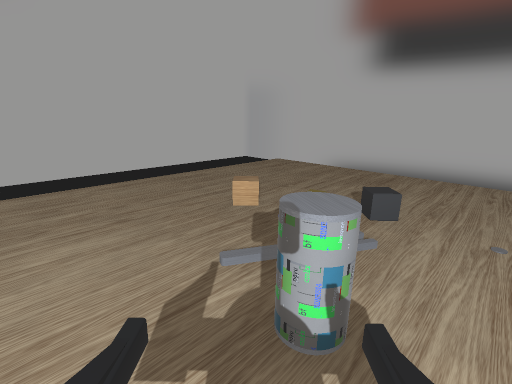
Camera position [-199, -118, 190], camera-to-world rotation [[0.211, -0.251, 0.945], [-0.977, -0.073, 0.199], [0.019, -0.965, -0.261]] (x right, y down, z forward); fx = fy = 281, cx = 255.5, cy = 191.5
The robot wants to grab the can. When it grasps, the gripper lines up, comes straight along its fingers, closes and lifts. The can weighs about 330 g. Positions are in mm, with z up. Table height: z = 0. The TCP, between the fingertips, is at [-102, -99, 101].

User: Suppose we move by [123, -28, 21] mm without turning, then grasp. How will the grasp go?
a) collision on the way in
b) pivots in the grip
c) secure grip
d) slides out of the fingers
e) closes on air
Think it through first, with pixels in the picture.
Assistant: Open fingertips: [266, 204] and [380, 206]
Their height above the table: 122 mm
Way in: clear.
The fingers overlap it by 25 mm from their tips.
Width at the pads: 63 mm
Once gripped, the pads press on it about 15° from head-on.
Weight: about 330 g
Center of mass: [314, 268]
The pads can hold that.
Answer: c

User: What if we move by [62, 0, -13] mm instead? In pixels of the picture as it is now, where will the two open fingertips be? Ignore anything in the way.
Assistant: [204, 278] and [346, 281]
